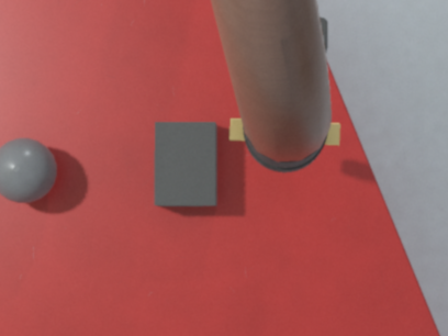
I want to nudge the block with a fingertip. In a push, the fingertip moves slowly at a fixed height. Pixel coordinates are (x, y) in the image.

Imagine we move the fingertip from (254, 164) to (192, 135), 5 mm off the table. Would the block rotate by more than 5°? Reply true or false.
true

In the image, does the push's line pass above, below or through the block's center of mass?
Above it

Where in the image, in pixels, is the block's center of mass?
(186, 164)
